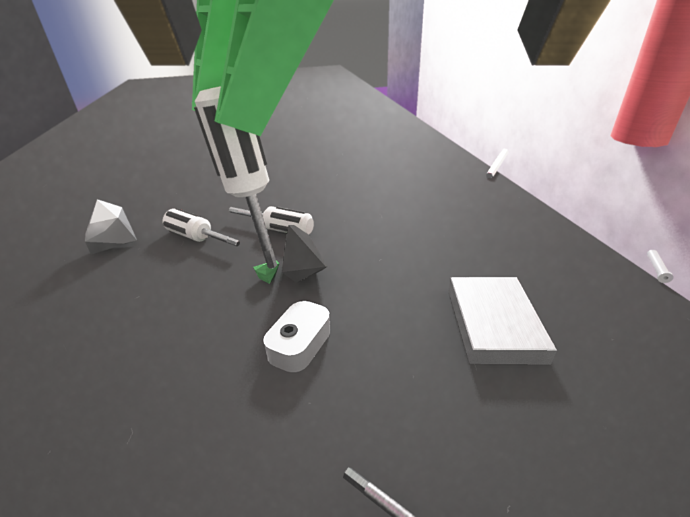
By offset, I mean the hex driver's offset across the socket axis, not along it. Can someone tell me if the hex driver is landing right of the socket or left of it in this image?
It's landing left of it.

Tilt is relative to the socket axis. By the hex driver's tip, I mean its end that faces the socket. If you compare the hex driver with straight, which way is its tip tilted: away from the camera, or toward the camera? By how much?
Toward the camera, 6 degrees

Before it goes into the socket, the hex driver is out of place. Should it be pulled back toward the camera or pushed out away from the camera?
Pulled back

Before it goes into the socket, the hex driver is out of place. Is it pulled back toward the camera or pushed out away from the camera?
Pushed out

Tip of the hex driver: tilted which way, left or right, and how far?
6° to the right

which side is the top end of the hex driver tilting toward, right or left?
left
